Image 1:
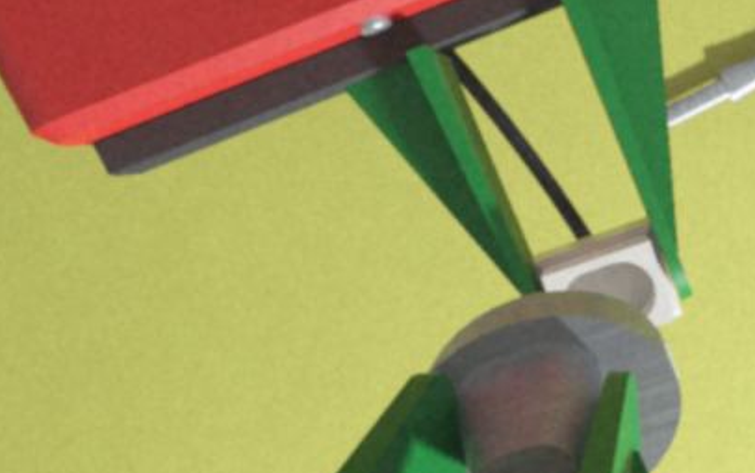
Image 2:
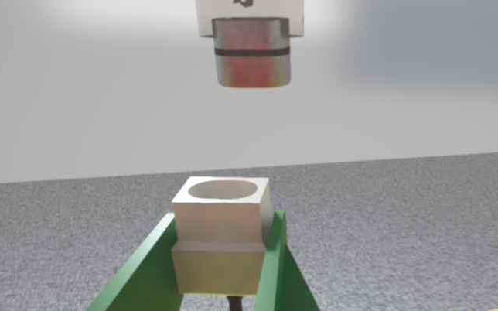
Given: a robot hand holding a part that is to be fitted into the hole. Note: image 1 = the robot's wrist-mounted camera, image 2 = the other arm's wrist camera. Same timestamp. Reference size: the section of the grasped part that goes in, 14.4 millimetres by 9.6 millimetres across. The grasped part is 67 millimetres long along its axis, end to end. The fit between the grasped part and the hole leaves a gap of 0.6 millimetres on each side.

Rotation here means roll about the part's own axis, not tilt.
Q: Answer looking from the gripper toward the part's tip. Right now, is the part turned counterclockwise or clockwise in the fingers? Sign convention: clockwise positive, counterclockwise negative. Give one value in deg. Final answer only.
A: -17
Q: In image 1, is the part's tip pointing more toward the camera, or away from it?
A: Away
